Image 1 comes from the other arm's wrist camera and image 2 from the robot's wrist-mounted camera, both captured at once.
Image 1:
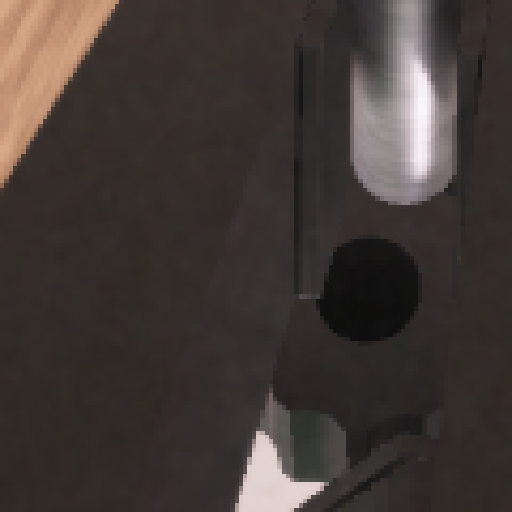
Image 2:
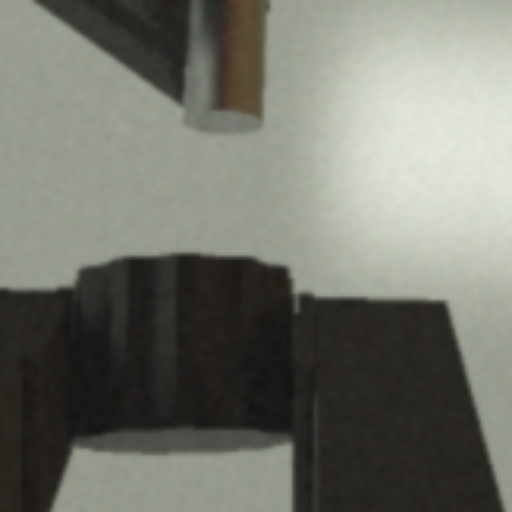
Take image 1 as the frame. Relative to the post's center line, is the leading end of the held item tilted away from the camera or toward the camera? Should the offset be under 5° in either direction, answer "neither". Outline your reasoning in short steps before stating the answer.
Leading end at x=368, y=288
10 mm back along its center line: x=369, y=343
If it were straight, that would be at x=368, y=349
The difference has a component of 6.1 px away from the camera
At about 12.89 px/mm, that's 6.1 / 12.89 = 0.5 mm
Its tail end leans asin(0.5 / 10) = 3° that way, so its leading end points toward the camera
Answer: neither
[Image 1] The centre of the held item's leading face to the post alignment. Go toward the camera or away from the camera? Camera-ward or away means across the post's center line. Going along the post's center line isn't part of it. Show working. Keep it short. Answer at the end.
Image 1: leading end at x=368, y=288, post at x=405, y=153
Image 2: leading end at x=184, y=277, post at x=223, y=123
Let g be the gap along the axis, d the offset away from image 1's camera, and s the offset to the right in image 1
s ≈ -2.6 mm
In image 1 it looks 9.5 mm out along the axis: 0.49 g - 0.87 d - 0.02 s = 9.5
In image 2 it looks 14.1 mm out along the axis: 0.96 g - 0.02 d - 0.3 s = 14.1
Solving: g = 13.8 mm, d = -3.1 mm
Answer: Away
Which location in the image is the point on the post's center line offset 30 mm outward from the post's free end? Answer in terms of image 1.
x=400, y=346
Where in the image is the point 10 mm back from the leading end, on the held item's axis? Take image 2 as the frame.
x=183, y=392
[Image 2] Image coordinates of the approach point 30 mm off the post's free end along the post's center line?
x=207, y=465
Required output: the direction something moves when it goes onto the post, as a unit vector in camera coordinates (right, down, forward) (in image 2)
[0.03, -0.90, 0.43]
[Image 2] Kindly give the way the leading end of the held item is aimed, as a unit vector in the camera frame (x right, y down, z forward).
[-0.02, -0.90, 0.44]
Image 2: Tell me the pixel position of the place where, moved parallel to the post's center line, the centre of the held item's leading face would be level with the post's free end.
x=192, y=130
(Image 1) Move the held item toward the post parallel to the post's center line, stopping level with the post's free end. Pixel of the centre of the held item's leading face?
x=368, y=194
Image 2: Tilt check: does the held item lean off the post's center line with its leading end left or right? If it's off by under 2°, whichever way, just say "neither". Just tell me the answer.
Left
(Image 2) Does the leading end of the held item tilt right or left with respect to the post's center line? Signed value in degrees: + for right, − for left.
-3
